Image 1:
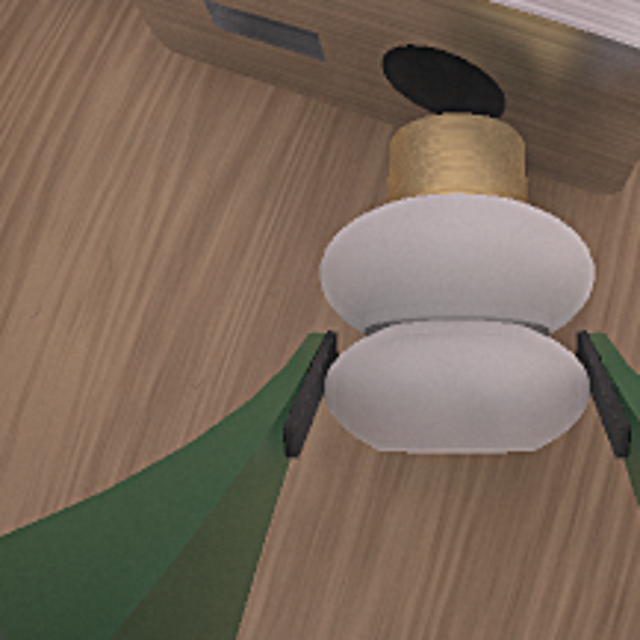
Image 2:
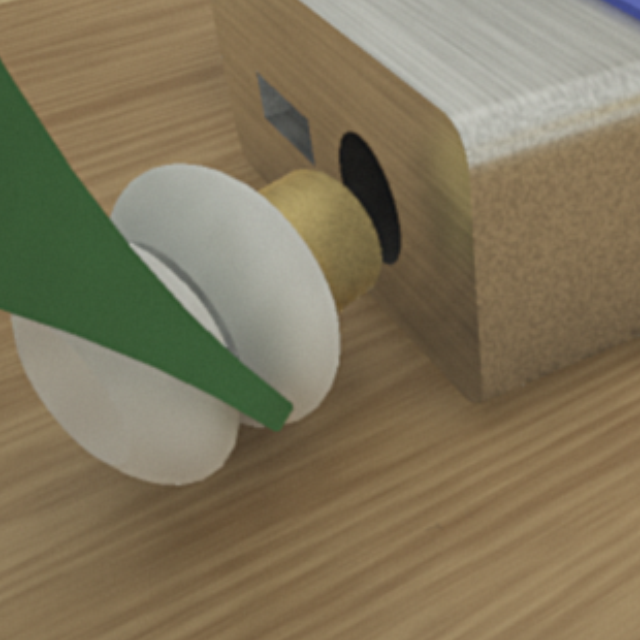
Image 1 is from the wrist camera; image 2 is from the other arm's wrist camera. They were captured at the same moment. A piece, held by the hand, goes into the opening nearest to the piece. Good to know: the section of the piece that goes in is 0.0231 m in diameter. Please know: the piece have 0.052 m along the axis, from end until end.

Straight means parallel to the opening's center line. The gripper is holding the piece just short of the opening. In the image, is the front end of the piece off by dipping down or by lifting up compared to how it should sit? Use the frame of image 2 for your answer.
up
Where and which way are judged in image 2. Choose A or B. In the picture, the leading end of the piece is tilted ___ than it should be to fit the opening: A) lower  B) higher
B
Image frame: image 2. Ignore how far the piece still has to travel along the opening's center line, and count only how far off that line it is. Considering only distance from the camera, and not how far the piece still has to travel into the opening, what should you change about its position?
Move it farther from the camera
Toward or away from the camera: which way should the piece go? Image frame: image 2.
Away from the camera
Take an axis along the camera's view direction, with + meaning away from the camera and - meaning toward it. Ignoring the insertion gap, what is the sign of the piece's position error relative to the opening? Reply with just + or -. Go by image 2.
-
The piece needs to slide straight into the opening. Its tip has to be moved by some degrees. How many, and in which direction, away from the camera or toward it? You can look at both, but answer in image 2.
17 degrees, toward the camera.
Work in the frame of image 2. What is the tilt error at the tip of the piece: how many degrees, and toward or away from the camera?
17° away from the camera
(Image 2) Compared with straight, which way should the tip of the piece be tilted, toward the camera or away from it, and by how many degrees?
Toward the camera, 17°
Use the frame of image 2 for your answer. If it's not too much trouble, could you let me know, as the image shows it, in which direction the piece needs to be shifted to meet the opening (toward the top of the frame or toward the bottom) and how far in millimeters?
Toward the top of the frame, 3 mm
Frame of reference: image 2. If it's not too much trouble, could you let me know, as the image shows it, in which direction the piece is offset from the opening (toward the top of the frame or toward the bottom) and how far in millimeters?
Toward the bottom of the frame, 3 mm
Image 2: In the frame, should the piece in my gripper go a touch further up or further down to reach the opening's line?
up
